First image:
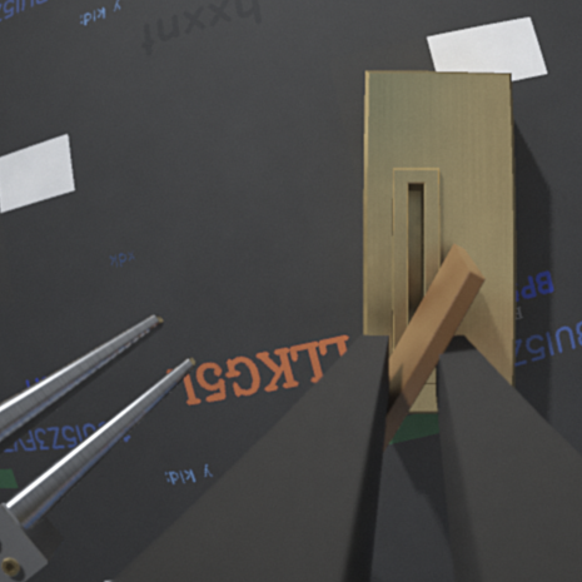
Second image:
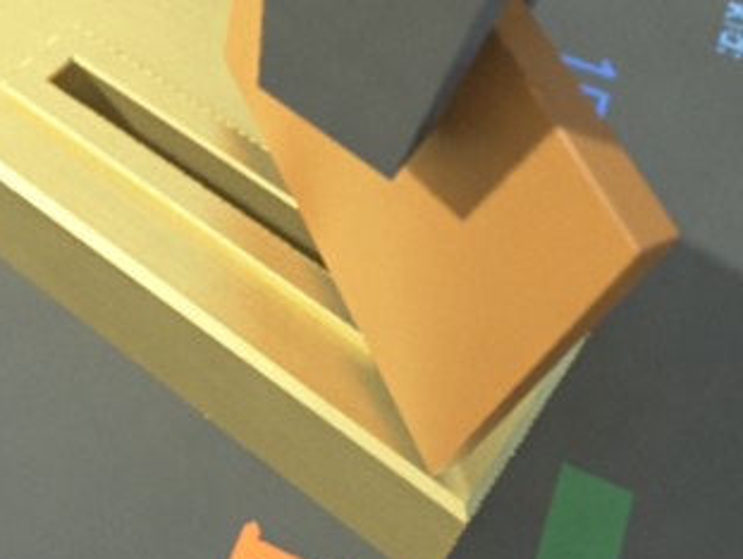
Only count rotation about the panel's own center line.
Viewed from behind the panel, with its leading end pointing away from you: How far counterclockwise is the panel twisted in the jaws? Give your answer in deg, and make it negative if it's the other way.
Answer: -29

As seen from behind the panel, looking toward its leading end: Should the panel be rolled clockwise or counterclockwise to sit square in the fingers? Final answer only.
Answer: counterclockwise

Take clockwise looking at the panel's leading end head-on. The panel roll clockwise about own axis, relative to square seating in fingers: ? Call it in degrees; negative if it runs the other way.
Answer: -29

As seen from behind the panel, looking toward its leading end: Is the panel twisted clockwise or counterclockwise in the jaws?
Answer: clockwise
